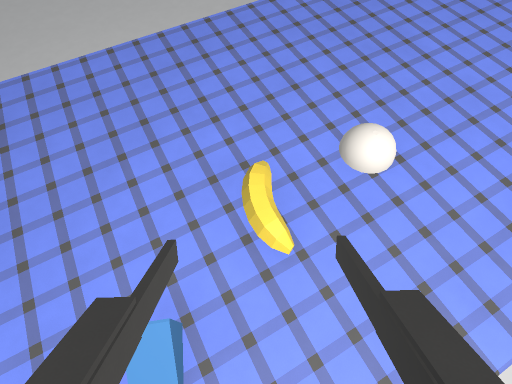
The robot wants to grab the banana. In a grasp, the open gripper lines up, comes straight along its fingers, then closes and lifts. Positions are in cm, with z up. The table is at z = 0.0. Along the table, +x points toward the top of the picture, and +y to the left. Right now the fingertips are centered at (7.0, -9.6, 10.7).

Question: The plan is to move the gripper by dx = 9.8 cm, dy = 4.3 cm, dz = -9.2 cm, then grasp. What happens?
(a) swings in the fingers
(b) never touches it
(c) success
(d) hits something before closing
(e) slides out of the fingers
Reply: d

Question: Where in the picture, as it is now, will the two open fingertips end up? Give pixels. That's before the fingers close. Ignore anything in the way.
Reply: (170, 184) and (259, 182)

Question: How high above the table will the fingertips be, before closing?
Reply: 1.5 cm

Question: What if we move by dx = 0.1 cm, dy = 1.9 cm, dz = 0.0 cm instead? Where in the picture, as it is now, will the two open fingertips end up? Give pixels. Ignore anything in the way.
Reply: (145, 248) and (302, 244)

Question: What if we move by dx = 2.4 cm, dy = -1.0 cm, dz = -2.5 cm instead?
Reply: (204, 227) and (336, 224)

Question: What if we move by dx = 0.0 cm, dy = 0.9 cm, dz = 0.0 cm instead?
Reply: (161, 250) and (319, 246)

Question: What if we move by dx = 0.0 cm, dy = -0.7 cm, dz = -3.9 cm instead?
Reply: (201, 267) and (332, 264)

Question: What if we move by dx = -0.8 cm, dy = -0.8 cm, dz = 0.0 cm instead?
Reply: (188, 264) and (350, 260)

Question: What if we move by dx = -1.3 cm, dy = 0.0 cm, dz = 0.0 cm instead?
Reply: (174, 272) and (338, 268)

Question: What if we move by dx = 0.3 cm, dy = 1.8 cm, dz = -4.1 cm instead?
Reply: (167, 263) and (296, 260)

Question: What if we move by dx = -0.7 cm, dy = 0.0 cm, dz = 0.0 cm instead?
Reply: (175, 262) and (337, 258)
